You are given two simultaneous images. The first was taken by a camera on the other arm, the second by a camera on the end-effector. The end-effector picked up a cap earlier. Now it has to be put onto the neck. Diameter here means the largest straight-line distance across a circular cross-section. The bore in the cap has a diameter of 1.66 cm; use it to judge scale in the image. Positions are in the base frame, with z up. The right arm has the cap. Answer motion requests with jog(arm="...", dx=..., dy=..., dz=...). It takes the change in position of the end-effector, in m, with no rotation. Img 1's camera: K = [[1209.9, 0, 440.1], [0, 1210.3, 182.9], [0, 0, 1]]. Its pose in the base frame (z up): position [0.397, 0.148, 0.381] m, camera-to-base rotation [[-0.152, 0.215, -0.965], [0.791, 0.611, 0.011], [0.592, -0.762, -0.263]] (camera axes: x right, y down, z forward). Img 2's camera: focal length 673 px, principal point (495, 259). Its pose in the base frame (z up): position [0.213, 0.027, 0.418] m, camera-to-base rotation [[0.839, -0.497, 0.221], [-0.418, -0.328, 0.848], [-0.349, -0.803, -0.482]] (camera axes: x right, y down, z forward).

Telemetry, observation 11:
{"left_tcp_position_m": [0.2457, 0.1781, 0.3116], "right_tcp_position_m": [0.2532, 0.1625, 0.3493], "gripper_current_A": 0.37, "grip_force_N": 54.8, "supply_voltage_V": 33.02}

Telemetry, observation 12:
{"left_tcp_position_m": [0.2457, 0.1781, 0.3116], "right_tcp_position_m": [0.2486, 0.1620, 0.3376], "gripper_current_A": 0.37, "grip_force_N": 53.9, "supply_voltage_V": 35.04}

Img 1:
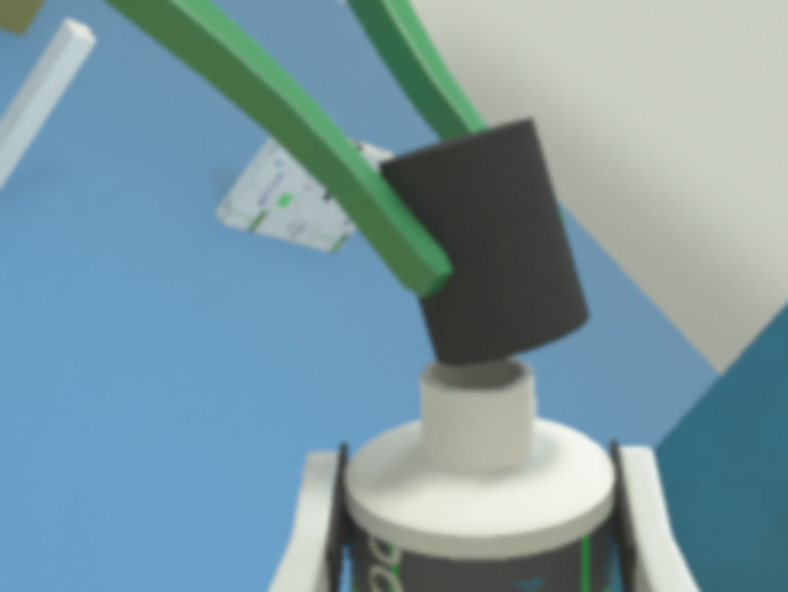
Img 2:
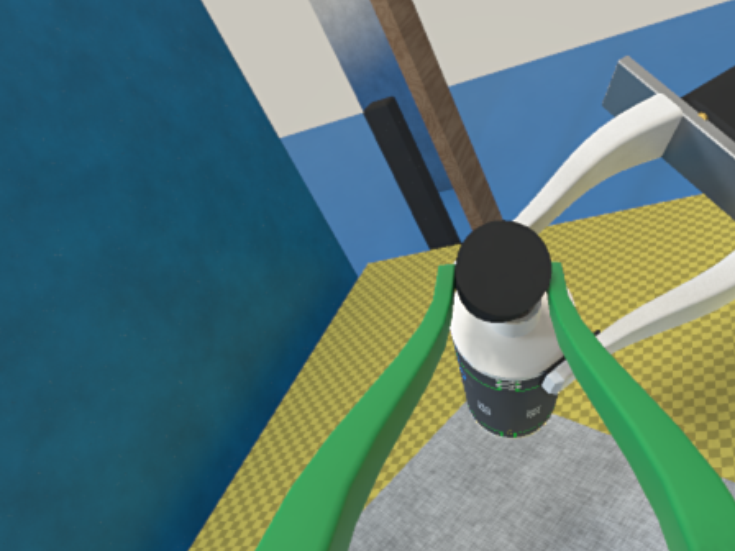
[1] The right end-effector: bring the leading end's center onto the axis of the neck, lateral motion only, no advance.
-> jog(arm="right", dx=0.0021, dy=-0.0035, dz=-0.0028)

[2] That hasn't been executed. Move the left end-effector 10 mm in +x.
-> jog(arm="left", dx=0.0100, dy=0.0000, dz=0.0000)
